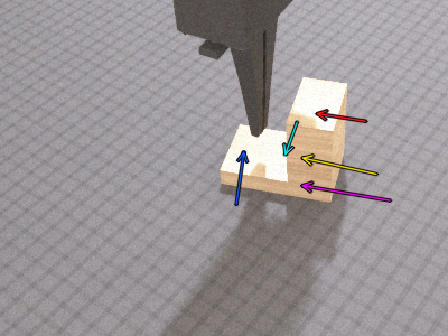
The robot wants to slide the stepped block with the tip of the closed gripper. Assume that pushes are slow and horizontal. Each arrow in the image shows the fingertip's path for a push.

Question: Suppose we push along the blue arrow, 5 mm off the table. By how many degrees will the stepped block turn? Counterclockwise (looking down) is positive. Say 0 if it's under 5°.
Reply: -35

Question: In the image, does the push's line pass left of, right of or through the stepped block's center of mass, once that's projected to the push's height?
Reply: Left of it

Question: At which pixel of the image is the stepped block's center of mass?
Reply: (303, 144)

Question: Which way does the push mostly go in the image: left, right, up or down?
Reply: up

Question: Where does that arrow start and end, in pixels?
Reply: From (236, 204) to (243, 152)
